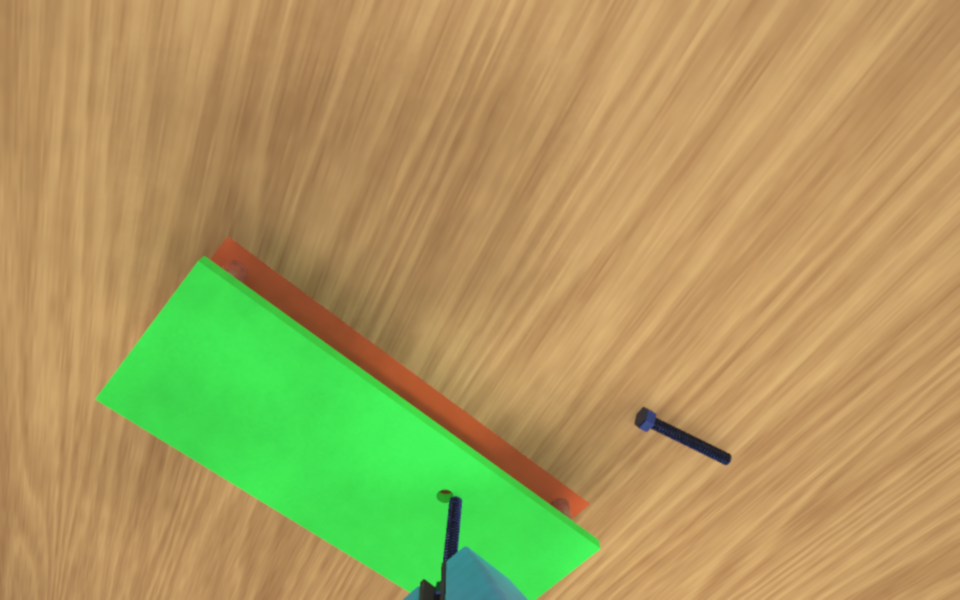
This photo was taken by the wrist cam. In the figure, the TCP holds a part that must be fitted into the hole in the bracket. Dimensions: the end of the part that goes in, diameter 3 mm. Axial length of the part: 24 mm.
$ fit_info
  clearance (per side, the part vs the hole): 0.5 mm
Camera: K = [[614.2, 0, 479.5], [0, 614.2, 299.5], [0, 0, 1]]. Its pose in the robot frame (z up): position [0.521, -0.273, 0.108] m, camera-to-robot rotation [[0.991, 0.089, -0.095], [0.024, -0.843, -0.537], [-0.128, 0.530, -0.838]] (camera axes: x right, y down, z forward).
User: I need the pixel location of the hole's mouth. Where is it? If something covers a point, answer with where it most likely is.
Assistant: (445, 496)
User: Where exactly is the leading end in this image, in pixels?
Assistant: (455, 500)
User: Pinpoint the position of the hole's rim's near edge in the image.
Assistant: (445, 489)
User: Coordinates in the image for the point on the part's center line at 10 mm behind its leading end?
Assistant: (452, 538)
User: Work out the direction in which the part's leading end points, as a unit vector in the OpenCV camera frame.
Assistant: [0.04, -0.51, 0.86]
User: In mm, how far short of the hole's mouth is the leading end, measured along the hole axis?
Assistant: 2.1 mm
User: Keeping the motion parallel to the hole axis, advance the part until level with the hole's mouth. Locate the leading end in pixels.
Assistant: (456, 493)
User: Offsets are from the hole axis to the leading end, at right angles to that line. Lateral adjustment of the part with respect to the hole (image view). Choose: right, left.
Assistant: Left
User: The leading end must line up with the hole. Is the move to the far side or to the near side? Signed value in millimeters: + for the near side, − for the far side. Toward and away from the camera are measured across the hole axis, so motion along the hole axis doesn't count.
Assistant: -0.9
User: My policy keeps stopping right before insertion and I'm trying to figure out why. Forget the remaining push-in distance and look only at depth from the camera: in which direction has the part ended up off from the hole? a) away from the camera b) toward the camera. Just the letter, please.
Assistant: b
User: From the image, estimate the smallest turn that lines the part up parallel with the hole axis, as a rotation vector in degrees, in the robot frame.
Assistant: [-7, 2, 1]
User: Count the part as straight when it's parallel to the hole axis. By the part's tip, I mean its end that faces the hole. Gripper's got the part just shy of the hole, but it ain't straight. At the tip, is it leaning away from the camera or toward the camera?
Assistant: Toward
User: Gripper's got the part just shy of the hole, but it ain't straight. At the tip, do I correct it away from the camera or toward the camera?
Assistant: Away
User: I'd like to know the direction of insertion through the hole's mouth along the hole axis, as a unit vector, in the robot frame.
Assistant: [-0.13, -0.15, -0.98]
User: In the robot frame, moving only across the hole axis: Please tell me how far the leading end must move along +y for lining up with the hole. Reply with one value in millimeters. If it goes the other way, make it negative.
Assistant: -0.8
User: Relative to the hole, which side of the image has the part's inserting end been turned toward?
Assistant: Right
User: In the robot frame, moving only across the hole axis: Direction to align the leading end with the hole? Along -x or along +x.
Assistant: -x
